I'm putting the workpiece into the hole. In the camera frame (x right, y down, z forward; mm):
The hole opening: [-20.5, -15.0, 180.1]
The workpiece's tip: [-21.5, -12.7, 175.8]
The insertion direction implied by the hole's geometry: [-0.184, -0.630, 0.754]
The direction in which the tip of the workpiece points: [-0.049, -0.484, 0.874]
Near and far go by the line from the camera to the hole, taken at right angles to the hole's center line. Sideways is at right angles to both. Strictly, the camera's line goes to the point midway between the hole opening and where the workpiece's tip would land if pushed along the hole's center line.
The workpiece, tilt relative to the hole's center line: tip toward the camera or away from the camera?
away
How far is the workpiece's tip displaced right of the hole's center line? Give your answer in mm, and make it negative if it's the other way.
-2
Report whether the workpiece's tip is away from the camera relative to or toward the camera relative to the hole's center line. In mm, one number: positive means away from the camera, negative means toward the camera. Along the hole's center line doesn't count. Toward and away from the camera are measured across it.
-1
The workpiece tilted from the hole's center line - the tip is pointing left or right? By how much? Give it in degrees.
7.0 degrees right
